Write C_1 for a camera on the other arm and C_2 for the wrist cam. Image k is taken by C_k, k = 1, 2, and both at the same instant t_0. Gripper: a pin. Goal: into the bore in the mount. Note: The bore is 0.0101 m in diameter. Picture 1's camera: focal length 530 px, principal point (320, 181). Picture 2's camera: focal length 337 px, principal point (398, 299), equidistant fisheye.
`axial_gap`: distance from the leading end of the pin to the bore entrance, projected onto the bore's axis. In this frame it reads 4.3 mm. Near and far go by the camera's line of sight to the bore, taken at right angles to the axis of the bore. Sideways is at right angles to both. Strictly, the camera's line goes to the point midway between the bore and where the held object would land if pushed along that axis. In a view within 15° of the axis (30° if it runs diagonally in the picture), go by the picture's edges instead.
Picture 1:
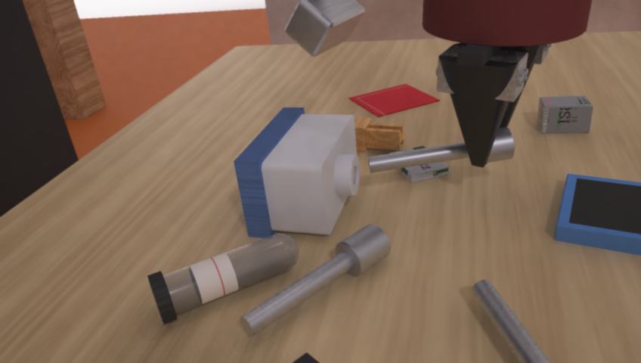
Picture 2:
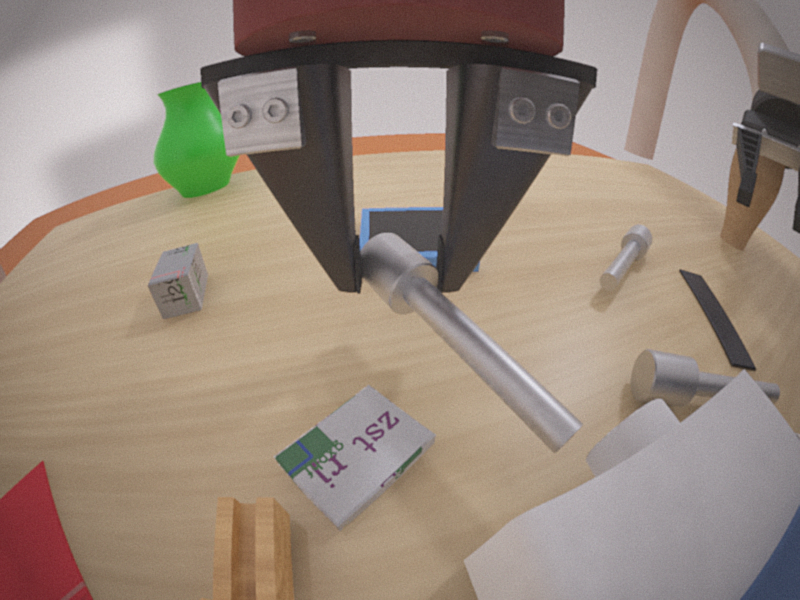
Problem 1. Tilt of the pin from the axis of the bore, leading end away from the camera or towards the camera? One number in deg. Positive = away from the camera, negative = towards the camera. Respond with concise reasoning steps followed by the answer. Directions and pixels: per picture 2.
Leading end at (569, 439)
50 mm back along its center line: (426, 300)
If it were straight, that would be at (474, 295)
The difference has a component of 32.1 px towards the camera
At about 2.6 px/mm, that's 32.1 / 2.6 = 12.3 mm
Its rear end leans asin(12.3 / 50) = 14° that way, so its leading end points away from the camera
Final answer: +14
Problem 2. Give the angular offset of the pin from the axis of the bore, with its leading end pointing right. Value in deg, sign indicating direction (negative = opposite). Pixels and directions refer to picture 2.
+12
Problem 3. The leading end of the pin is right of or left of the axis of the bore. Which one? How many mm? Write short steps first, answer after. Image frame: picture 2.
Leading end at (569, 439), bore at (624, 431)
Gap along the axis ≈ 4.3 mm
Pushed straight in, it lands at (579, 455)
Its miss has a component of 51.6 px left
Scale that way ≈ 4.79 px/mm
Offset = 51.6 / 4.79 = 10.8 mm
Final answer: Left, 10.8 mm
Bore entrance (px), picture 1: (355, 175)
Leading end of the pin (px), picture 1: (369, 165)
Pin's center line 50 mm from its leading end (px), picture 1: (462, 150)
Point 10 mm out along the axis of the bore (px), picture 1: (374, 176)
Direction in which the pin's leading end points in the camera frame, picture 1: [-0.99, 0.16, 0.04]
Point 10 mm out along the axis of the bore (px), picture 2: (601, 398)
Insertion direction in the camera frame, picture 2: [0.25, 0.59, -0.76]
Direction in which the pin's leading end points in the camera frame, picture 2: [0.54, 0.56, -0.62]
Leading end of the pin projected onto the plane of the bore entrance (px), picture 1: (361, 164)
